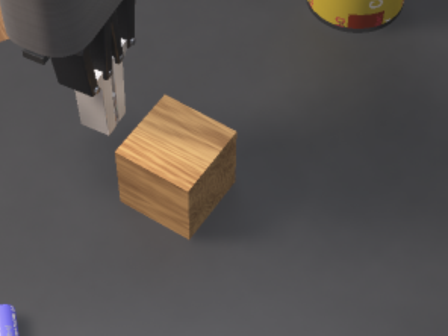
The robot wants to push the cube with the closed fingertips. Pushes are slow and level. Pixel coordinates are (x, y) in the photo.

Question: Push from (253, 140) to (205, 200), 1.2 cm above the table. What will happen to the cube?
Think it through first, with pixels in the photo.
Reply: In the photo, it goes mostly down.
The center of mass is at (177, 167). Projected to the push's height, it's at (177, 181).
The push's line passes right of the center of mass.
Pushing down, right of the center of mass, turns it clockwise.
Answer: It slides, and turns clockwise by about 50° (seen from above).
